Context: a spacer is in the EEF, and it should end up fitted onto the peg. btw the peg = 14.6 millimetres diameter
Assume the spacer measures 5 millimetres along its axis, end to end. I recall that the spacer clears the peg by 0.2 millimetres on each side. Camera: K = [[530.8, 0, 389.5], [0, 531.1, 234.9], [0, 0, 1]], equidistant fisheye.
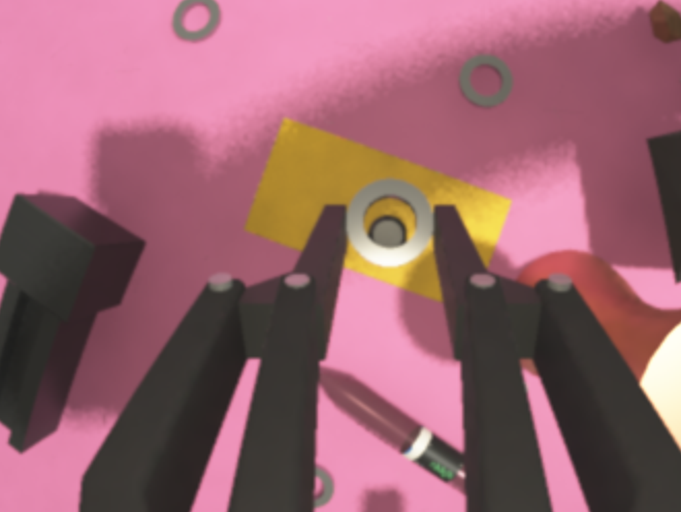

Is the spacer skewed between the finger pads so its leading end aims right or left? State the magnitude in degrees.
Unclear from this view: somewhere between 10° left and 20° right. A closer look or another angle would help.

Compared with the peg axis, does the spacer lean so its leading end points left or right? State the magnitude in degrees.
Can't tell exactly from this view: somewhere between 21° left and 16° right. I'd look again from closer, or from another side.

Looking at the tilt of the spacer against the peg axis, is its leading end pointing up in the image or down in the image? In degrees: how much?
Can't tell exactly from this view: probably between 15° up and 22° down. A closer look or another angle would help.

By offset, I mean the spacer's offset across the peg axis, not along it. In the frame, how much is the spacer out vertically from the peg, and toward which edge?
4.4 mm, toward the top edge

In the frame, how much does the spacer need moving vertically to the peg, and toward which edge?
4.4 mm, toward the bottom edge
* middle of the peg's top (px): (387, 235)
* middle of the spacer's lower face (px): (389, 224)
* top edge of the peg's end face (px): (387, 220)
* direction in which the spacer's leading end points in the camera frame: [-0.01, 0.14, 0.99]

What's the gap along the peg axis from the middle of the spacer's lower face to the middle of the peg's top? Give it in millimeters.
Can't tell exactly from nearly end-on: roughly 29 to 49 mm. A side view would settle it.
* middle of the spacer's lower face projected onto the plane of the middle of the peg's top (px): (389, 223)
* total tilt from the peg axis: 10°
